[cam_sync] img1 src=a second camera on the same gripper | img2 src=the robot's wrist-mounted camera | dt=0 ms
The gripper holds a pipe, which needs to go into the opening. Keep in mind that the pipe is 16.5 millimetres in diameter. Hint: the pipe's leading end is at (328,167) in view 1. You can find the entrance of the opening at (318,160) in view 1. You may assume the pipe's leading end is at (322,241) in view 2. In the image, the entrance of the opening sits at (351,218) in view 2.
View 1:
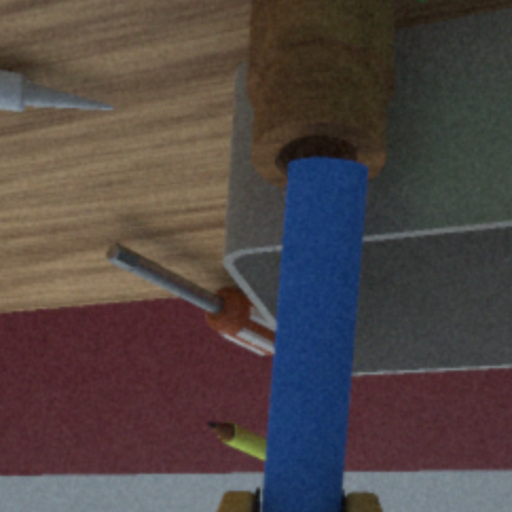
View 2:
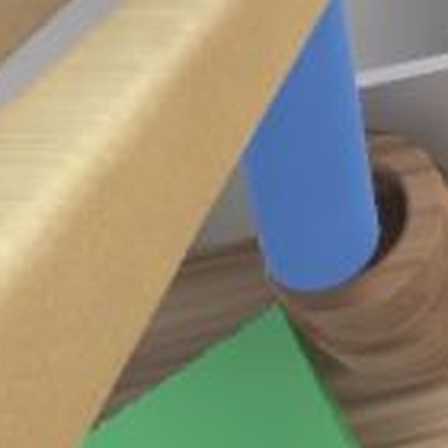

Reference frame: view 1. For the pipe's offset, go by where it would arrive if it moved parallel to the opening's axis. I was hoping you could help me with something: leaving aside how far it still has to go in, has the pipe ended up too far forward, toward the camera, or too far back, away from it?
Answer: forward
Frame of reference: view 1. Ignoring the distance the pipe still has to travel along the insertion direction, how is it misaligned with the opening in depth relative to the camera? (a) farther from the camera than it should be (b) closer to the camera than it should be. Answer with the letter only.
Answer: b
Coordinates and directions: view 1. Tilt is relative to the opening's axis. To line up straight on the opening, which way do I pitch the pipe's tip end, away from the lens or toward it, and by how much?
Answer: Away from the lens, 20.3°
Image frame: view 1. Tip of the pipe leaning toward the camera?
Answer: Yes
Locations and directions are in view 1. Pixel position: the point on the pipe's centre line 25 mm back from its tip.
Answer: (318,287)
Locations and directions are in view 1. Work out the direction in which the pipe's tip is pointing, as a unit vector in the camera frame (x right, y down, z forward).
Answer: [0.08, -1.00, -0.01]
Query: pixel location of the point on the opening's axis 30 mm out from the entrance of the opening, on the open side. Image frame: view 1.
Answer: (315,288)
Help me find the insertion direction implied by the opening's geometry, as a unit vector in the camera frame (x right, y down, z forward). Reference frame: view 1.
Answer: [0.06, -0.94, 0.34]
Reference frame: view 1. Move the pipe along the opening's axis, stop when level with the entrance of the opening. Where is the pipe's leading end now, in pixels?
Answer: (328,148)
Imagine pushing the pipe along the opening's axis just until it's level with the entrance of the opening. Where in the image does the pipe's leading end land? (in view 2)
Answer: (330,249)
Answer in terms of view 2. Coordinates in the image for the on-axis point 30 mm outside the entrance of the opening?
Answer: (295,155)
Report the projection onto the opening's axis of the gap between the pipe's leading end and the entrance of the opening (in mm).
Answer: 4.6
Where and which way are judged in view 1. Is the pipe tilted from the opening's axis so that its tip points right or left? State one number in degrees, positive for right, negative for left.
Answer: +3.4
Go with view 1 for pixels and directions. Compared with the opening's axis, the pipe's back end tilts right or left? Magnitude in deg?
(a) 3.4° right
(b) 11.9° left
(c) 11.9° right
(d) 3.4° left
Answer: d
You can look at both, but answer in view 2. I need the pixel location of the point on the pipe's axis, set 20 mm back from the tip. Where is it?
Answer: (305,156)
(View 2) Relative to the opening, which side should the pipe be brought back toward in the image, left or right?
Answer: Right
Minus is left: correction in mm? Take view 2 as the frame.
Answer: 2.1 mm
